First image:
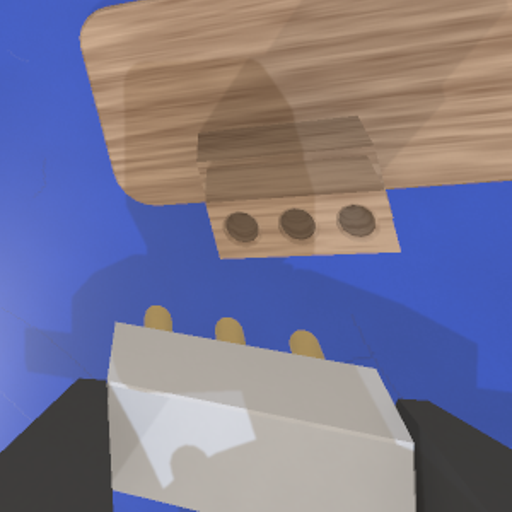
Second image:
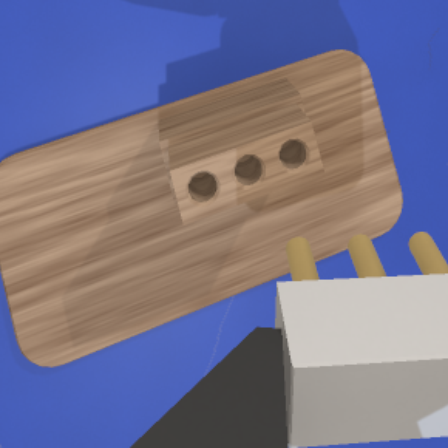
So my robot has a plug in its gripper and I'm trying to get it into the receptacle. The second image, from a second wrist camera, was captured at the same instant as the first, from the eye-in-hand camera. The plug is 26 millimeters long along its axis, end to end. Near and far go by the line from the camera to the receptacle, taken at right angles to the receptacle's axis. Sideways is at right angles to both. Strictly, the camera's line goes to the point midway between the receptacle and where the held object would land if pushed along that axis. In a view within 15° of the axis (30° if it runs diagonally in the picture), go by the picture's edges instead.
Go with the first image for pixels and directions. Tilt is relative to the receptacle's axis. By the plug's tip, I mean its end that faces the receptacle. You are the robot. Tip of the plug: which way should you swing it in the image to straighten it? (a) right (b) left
a
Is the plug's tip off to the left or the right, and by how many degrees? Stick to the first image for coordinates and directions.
The left, 6°
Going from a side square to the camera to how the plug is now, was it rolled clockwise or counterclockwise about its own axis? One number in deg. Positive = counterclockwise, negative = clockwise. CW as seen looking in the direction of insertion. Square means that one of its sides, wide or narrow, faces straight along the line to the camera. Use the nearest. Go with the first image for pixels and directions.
-10
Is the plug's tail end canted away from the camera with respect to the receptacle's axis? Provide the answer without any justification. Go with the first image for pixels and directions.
No
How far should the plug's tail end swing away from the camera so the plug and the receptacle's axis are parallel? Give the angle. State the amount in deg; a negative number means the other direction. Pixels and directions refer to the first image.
+10
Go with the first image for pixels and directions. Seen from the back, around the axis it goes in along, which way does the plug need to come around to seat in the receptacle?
Counterclockwise
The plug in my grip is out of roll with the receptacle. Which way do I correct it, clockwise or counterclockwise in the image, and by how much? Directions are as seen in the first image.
Counterclockwise, by 15°.
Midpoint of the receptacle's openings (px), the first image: (298,226)
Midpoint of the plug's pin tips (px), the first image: (229,332)
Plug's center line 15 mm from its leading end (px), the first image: (241,401)
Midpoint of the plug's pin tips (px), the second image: (359,245)
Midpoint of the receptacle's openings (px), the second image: (249,172)
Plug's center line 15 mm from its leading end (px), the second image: (391,323)
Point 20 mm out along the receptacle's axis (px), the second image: (267,218)
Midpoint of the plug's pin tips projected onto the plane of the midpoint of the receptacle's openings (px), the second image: (307,166)
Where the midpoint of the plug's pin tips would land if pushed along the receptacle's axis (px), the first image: (225,214)
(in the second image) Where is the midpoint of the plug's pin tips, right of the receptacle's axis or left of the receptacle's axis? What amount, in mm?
13.5 mm right
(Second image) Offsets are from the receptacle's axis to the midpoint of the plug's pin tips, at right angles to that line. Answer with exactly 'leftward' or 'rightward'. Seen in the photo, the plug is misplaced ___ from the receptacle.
rightward
